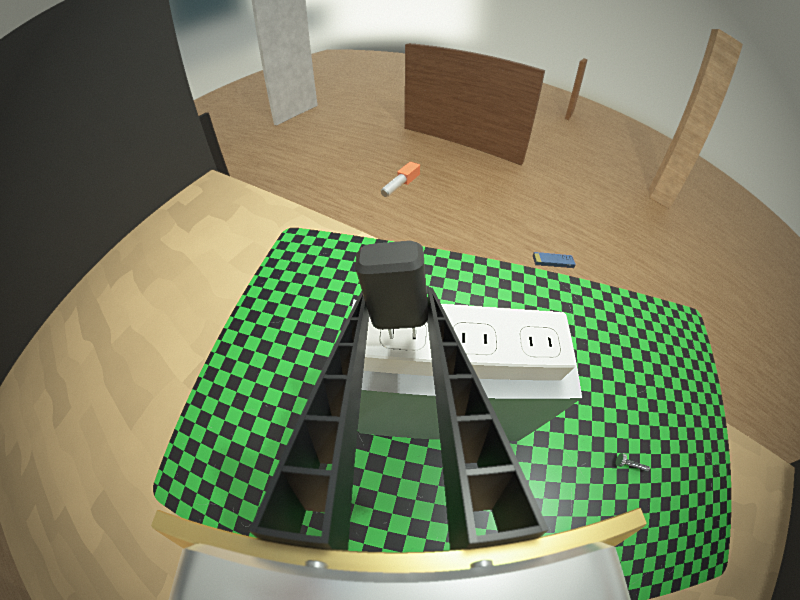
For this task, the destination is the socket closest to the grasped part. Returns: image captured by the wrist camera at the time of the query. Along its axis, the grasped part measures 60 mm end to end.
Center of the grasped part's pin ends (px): (403,333)
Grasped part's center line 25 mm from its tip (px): (398,305)
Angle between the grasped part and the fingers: 71°
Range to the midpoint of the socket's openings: 18.2 cm
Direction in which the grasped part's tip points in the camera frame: [0.11, 0.63, 0.77]
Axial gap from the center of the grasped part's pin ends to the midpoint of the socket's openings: 4.5 mm
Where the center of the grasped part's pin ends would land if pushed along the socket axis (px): (403,337)

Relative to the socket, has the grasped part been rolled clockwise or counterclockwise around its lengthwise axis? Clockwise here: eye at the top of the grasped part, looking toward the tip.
Counterclockwise

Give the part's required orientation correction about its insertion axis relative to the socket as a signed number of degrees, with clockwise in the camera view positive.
5°

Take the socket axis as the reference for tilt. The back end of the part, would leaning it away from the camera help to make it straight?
No

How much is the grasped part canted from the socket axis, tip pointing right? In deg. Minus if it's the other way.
6

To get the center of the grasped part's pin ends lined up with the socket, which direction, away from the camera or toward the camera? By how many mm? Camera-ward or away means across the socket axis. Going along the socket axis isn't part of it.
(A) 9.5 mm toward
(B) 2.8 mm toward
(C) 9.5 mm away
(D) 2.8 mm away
D
